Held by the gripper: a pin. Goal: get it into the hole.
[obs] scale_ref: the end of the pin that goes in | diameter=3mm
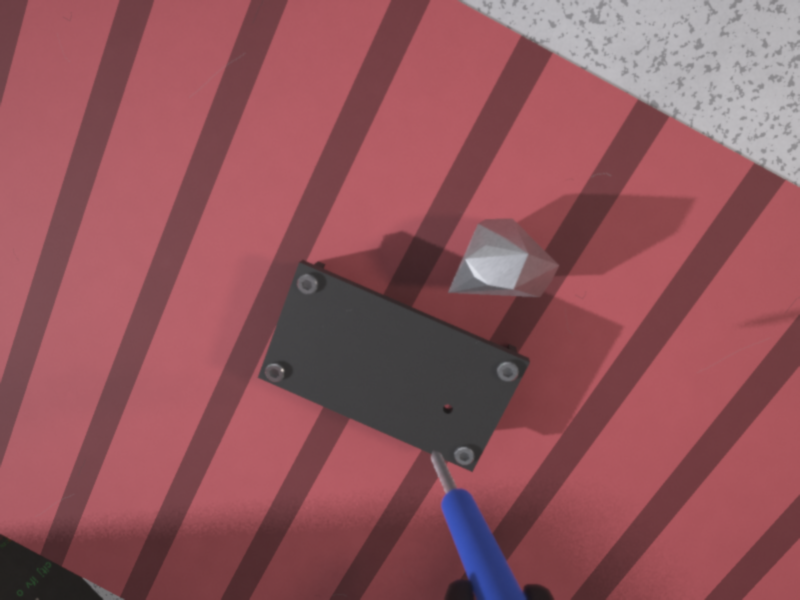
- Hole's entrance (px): [447, 409]
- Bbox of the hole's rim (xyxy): [442, 404, 453, 413]
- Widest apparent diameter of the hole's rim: 10 px
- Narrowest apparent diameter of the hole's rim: 9 px
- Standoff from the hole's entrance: 40 mm
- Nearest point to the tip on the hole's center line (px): [440, 473]
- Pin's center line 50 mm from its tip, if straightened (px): [413, 584]
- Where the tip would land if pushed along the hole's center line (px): [442, 390]
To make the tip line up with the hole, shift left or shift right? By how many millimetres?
Right, 3 mm
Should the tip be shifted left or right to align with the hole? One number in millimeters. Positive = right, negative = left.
3
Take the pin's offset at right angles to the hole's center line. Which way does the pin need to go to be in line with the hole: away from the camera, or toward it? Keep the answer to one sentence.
It needs to go away from the camera.
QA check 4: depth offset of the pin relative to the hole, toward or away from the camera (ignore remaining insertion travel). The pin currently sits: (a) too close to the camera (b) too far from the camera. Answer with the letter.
a
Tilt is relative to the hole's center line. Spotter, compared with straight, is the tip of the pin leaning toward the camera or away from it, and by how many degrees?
Away from the camera, 11°
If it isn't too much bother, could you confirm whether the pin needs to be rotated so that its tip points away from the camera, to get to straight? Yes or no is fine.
No
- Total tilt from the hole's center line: 17°
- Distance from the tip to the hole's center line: 7 mm
